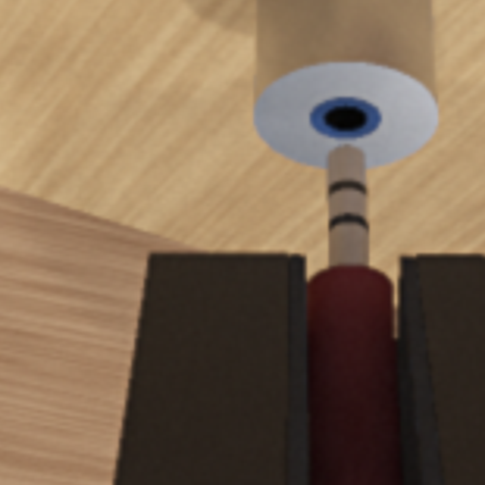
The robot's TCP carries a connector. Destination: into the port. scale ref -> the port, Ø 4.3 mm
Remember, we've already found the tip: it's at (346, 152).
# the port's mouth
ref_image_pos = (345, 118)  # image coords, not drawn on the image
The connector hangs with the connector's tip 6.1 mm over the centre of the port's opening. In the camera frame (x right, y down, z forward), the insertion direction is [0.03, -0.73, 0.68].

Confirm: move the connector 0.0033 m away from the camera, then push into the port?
No. Swing the connector's back end 2° away from the camera, pivoting on its tip. Then make that move, and guide it straight in.
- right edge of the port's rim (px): (368, 118)
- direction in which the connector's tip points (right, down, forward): [0.02, -0.70, 0.71]
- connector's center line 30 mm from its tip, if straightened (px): (351, 476)
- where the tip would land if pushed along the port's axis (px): (345, 97)
